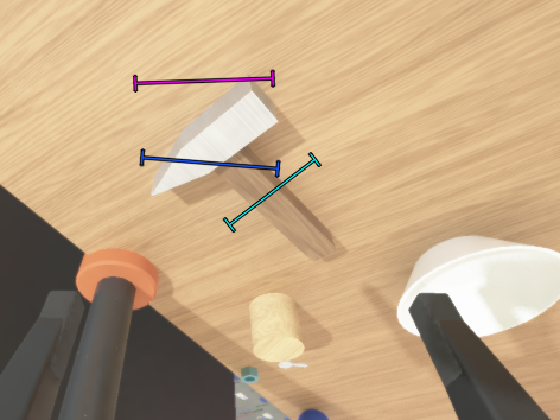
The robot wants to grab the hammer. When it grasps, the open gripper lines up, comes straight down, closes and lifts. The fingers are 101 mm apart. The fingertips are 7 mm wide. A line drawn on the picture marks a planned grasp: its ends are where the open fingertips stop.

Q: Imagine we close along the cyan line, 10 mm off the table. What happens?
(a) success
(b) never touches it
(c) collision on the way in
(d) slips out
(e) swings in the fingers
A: e
